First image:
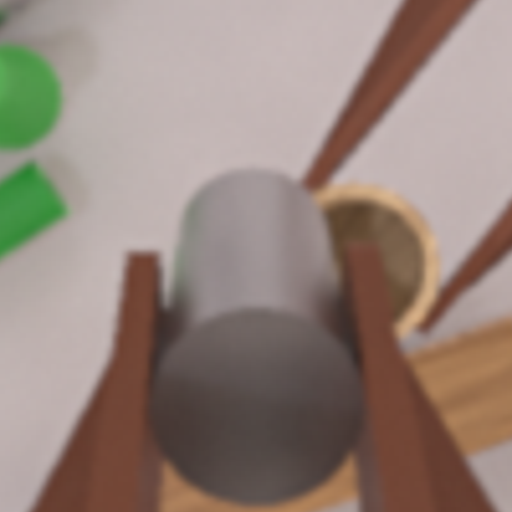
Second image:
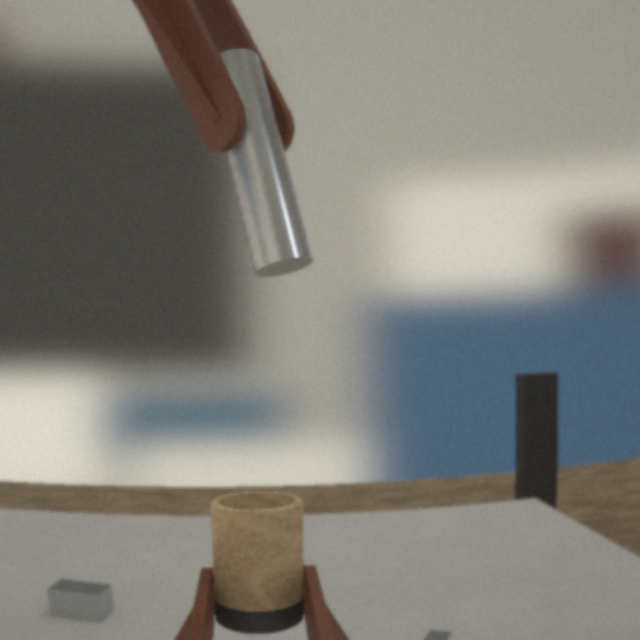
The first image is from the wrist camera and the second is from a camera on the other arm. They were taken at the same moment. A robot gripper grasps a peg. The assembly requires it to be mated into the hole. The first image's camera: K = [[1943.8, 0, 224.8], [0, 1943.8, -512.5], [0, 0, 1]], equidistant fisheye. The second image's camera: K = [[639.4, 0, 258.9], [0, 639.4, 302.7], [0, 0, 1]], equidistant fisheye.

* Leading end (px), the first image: (252, 239)
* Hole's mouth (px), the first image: (352, 267)
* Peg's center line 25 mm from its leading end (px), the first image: (254, 294)
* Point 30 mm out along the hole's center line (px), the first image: (346, 266)
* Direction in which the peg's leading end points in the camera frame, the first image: [0.01, 0.19, 0.98]
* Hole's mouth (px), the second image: (256, 500)
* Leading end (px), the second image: (284, 267)
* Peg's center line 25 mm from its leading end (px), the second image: (261, 177)
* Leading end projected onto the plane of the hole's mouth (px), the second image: (290, 496)
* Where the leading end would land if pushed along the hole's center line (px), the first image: (285, 248)

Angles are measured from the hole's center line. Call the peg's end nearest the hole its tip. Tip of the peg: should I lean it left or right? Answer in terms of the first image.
Right.

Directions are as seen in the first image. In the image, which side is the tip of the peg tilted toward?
Left

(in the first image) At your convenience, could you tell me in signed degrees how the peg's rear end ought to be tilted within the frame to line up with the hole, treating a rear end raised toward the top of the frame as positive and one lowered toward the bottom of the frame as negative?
+13°

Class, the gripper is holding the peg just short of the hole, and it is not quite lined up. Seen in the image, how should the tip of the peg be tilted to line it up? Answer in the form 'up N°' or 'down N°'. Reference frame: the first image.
down 13°

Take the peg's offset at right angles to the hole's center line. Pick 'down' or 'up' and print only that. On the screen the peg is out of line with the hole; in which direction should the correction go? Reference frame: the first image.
down

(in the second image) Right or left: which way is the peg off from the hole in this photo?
It's off to the right.

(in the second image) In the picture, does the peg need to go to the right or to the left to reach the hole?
It needs to go to the left.

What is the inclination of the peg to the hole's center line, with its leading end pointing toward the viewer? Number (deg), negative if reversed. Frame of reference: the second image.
+7

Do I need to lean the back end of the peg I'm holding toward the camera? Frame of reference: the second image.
Yes.
